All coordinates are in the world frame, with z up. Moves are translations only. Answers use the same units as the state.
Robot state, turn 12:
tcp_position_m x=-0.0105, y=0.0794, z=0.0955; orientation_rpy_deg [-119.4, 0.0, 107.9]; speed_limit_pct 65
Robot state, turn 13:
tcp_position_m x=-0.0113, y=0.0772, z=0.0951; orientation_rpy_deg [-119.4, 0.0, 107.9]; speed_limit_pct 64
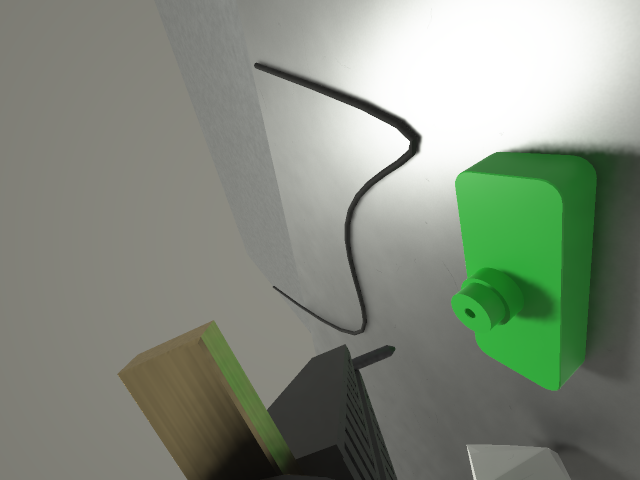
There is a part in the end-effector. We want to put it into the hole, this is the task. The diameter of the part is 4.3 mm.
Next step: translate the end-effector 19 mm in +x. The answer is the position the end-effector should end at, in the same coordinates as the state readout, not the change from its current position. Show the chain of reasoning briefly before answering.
Now at x=-0.0113, y=0.0772, z=0.0951
Move by x=0.0190, y=0.0000, z=0.0000
x: -0.0113 + 0.0190 = 0.0077
y: 0.0772 + 0.0000 = 0.0772
z: 0.0951 + 0.0000 = 0.0951
Final answer: x=0.0077, y=0.0772, z=0.0951
